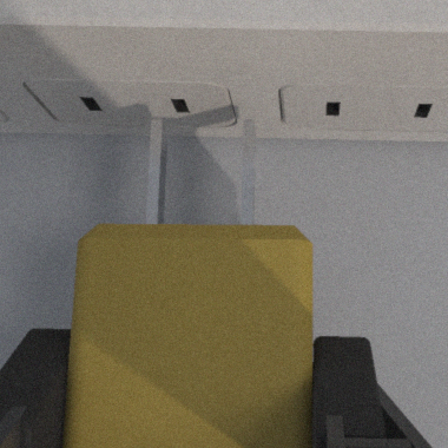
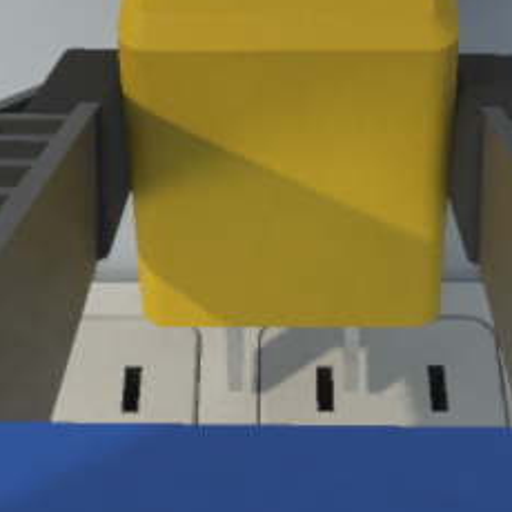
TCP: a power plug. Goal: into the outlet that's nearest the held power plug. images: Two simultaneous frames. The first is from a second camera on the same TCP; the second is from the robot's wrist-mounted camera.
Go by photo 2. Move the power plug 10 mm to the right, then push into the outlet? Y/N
Yes. It's already straight, so go ahead.
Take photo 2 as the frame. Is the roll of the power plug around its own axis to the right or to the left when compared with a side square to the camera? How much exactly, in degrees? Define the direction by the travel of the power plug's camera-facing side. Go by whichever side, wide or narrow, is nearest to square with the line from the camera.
Left, 1°
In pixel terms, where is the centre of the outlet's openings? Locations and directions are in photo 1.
[135, 105]
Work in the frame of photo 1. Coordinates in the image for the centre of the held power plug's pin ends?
[204, 124]
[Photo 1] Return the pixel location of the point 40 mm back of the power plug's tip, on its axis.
[194, 420]
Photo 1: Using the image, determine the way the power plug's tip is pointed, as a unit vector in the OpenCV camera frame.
[0.01, -0.96, 0.29]
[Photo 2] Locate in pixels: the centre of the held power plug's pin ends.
[293, 371]
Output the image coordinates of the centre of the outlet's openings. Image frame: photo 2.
[381, 388]
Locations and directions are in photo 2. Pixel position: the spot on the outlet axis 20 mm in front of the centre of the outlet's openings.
[389, 260]
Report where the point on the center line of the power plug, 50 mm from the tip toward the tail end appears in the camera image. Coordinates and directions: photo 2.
[289, 17]
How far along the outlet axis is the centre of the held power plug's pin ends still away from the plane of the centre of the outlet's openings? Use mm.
3 mm
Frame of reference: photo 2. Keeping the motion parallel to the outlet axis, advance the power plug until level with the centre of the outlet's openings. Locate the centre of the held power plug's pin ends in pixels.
[292, 387]
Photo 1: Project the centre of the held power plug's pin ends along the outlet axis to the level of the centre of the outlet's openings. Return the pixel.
[205, 107]
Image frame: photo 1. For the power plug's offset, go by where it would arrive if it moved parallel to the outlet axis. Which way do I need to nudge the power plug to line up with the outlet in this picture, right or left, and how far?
Left, 10 mm
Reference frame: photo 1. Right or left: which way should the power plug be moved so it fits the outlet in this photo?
left
